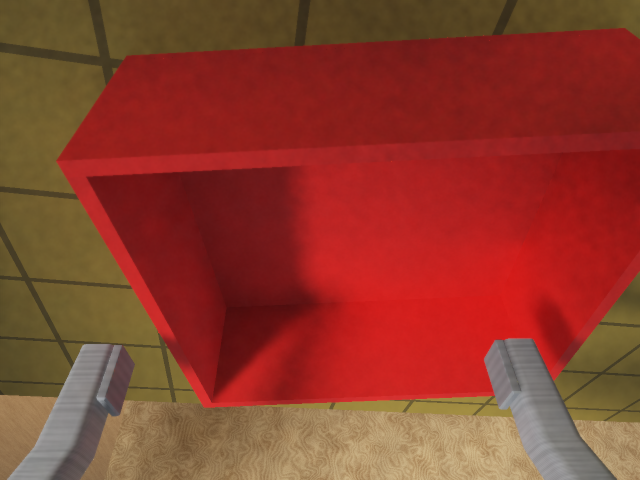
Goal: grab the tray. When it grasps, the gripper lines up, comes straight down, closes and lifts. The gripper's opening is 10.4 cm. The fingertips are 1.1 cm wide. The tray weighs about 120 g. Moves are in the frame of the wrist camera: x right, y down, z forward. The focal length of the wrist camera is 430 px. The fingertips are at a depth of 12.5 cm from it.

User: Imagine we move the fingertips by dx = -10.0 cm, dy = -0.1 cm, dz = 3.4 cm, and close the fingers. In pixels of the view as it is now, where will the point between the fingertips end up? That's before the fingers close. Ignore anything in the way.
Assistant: (42, 324)

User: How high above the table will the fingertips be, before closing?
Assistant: 2.7 cm

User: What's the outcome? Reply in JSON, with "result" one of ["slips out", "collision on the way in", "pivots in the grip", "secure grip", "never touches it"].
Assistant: {"result": "collision on the way in"}

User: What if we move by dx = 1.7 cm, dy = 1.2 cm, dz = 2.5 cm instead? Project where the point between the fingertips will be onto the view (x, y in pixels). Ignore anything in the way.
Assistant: (360, 367)

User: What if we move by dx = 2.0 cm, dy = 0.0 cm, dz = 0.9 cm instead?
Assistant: (376, 344)

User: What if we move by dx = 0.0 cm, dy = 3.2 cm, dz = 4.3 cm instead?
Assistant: (313, 405)

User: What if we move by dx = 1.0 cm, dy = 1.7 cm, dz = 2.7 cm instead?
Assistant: (342, 379)

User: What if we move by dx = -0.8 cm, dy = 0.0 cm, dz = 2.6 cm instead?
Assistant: (290, 332)
